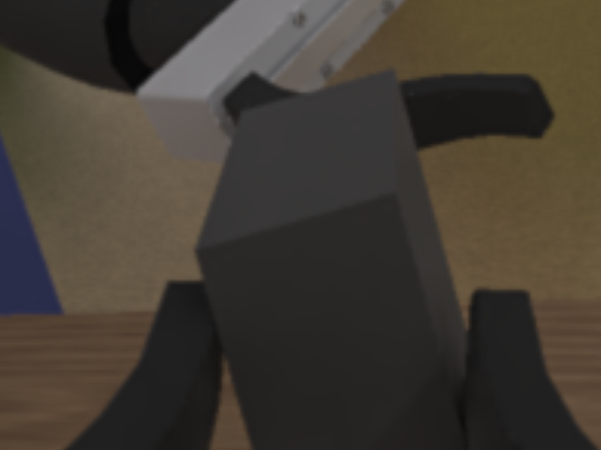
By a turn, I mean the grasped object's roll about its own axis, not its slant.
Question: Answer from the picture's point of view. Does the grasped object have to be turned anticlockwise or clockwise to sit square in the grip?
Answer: clockwise

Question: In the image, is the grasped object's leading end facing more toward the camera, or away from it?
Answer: away
